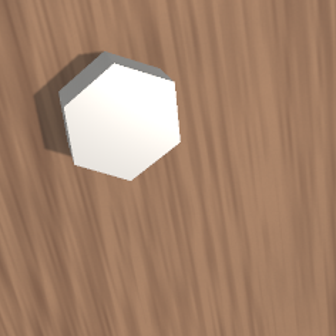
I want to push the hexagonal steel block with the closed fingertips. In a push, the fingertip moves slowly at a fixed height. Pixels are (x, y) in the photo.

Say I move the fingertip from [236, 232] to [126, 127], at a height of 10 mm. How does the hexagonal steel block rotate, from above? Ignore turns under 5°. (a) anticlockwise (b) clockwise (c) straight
c
